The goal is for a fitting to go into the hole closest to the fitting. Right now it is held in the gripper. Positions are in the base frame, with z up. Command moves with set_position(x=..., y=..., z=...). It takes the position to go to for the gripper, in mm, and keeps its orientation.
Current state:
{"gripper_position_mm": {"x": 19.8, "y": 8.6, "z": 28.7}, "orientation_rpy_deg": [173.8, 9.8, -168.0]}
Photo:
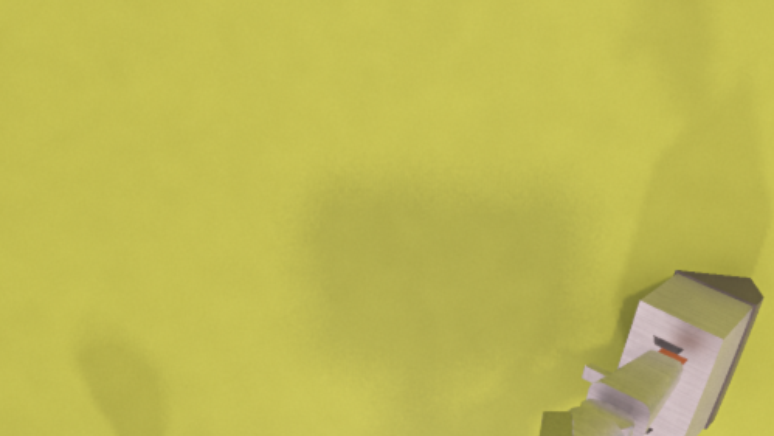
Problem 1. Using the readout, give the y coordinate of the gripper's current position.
8.6
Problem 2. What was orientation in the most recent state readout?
[173.8, 9.8, -168.0]
